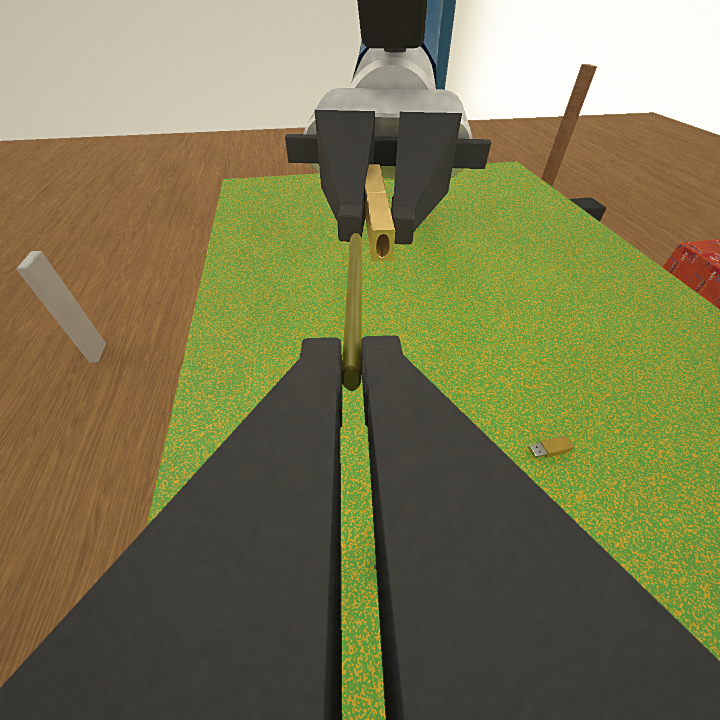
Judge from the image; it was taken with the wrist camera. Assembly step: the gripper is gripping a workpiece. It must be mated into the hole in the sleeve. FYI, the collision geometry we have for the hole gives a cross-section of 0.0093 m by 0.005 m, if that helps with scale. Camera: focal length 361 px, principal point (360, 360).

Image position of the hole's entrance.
(382, 246)
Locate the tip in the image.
(356, 244)
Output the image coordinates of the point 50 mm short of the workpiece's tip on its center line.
(352, 339)
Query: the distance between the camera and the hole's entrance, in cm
13.9 cm
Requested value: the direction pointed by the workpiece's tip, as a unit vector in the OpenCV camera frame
[0.01, -0.72, 0.69]
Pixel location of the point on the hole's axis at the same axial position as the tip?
(383, 249)
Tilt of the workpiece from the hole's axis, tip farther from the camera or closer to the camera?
farther
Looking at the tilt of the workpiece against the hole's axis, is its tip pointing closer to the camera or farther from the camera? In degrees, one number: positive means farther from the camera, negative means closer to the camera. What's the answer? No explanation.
4
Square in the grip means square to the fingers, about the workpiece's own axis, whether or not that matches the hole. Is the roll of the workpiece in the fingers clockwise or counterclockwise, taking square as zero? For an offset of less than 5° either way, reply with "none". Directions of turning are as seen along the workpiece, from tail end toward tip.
none
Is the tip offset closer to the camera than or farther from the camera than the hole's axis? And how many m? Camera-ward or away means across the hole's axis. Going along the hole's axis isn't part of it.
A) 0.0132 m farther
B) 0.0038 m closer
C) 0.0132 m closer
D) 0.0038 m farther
B
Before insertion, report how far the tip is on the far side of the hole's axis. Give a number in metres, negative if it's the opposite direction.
-0.0038
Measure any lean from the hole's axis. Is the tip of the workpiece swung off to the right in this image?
Yes.
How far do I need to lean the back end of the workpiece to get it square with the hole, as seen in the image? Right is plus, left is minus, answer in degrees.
3°
